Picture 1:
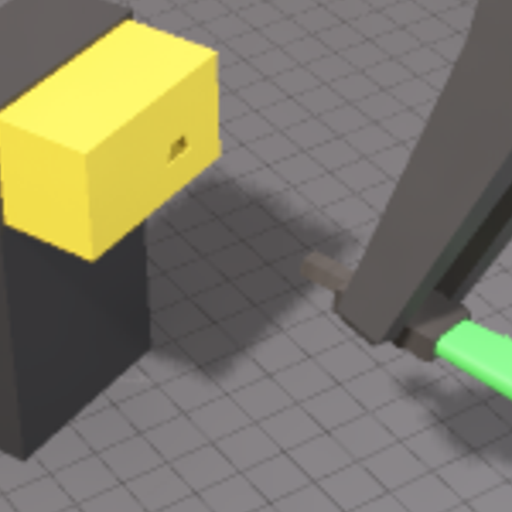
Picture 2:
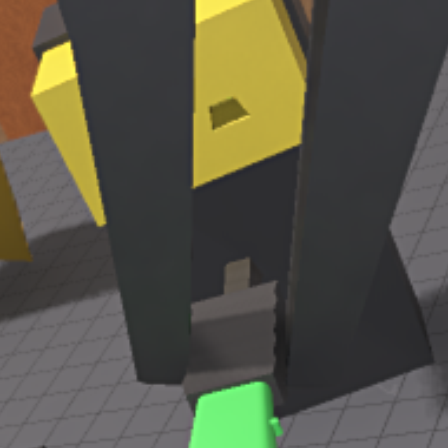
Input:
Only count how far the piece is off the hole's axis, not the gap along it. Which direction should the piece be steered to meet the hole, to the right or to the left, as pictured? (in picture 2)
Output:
It should be steered to the left.
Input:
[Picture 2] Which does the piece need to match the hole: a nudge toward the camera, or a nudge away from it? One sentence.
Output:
It needs a nudge toward the camera.
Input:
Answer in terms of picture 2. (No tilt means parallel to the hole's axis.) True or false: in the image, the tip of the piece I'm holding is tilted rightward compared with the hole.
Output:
True
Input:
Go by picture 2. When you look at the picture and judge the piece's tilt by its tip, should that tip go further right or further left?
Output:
The tip should go further left.
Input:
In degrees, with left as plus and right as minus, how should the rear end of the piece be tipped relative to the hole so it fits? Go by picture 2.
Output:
-2.7°
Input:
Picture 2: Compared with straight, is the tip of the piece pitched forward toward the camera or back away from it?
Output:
The tip is pitched forward toward the camera.
